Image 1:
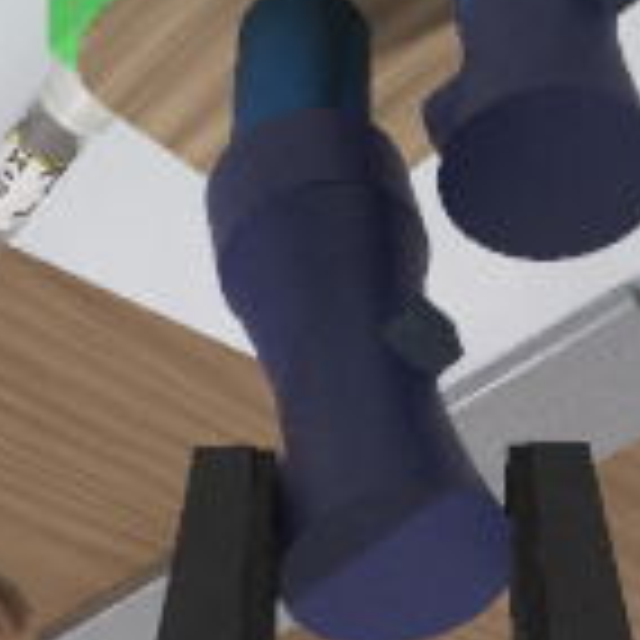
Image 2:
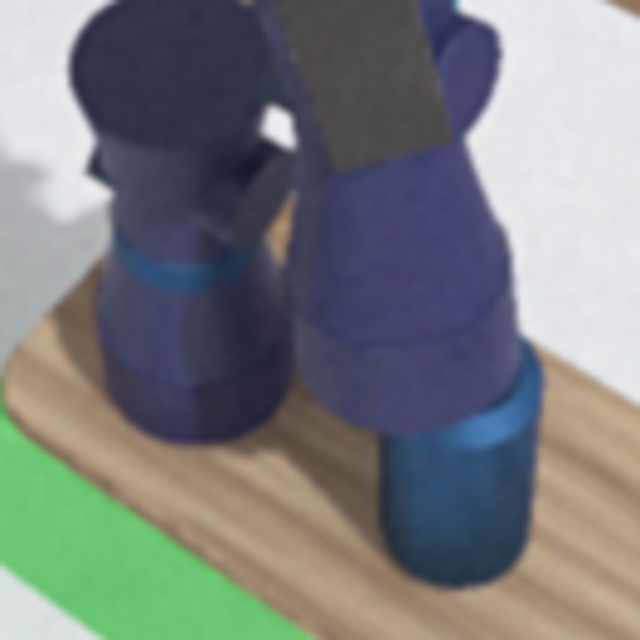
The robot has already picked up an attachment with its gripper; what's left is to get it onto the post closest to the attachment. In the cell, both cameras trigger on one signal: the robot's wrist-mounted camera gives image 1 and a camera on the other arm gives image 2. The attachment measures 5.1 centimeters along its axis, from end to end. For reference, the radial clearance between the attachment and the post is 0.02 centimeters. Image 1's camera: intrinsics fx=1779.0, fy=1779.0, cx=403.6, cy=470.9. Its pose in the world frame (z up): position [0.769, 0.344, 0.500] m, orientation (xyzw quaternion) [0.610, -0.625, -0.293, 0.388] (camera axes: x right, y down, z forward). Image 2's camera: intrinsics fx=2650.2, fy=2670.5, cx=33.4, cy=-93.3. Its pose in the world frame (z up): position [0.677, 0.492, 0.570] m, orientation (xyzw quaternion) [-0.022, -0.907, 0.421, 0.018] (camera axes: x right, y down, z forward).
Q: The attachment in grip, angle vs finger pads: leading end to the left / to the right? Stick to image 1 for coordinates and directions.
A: left
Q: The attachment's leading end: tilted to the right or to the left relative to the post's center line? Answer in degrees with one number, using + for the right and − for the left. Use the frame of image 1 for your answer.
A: -9.6
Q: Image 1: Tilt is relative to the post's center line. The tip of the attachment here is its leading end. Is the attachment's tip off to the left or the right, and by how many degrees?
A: The left, 9.6°
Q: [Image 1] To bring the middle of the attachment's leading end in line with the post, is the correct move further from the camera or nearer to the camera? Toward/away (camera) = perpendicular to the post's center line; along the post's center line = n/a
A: further
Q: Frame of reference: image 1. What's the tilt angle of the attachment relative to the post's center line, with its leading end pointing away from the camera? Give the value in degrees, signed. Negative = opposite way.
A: 5.3
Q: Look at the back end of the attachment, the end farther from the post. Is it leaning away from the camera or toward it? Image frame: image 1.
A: Toward it
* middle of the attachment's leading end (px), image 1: (307, 192)
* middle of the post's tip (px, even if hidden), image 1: (299, 213)
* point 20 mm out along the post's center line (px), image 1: (294, 355)
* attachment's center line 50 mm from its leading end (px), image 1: (397, 560)
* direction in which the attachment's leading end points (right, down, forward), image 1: [-0.19, -0.71, 0.67]
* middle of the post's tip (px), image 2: (462, 364)
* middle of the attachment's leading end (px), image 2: (409, 349)
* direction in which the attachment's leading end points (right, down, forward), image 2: [0.18, 0.78, 0.60]
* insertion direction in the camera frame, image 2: [0.09, 0.68, 0.73]
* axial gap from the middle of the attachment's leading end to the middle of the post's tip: 0.0021 m
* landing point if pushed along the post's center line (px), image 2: (409, 361)
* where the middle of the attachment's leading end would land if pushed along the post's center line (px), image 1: (307, 179)
